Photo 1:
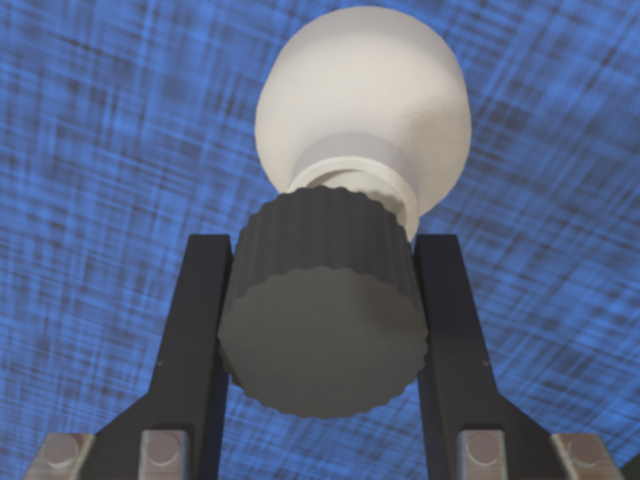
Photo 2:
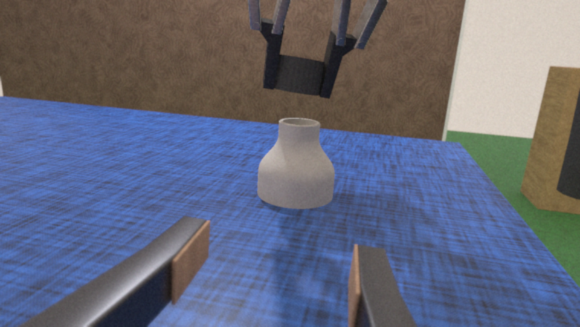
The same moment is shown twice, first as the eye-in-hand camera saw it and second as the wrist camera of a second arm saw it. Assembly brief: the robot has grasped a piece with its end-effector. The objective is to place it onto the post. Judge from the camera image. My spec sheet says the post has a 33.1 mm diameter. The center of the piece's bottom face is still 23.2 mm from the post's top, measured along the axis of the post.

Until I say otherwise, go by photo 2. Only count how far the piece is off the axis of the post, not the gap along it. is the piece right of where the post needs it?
no
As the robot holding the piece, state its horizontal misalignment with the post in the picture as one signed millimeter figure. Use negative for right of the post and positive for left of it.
+5 mm
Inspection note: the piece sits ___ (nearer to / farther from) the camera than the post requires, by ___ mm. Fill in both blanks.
Farther from, 4 mm
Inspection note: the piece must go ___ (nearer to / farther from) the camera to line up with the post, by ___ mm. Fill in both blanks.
Nearer to, 4 mm
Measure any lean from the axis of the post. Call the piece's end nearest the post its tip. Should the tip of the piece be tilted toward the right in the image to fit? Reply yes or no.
yes
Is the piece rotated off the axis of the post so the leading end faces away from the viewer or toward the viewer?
toward
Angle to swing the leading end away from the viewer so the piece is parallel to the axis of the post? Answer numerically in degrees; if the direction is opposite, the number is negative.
3
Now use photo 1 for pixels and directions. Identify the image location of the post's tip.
(350, 217)
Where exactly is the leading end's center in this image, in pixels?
(323, 261)
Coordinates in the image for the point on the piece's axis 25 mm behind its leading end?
(323, 346)
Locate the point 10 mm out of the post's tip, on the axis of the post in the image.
(347, 242)
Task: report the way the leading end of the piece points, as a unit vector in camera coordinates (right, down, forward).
[0.00, -0.56, 0.83]
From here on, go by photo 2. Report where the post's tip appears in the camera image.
(299, 121)
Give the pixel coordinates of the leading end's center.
(295, 91)
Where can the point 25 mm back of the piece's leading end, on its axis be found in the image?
(301, 59)
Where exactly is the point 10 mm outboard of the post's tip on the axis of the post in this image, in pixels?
(300, 109)
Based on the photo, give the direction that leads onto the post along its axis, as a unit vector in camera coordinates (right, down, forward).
[-0.06, 0.96, 0.28]
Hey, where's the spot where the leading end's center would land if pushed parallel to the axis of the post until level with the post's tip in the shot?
(293, 120)
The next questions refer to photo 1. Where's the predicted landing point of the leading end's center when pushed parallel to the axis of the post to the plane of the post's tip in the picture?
(333, 200)
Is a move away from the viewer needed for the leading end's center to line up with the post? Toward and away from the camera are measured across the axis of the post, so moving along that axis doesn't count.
yes
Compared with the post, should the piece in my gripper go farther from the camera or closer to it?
It should go farther from the camera.
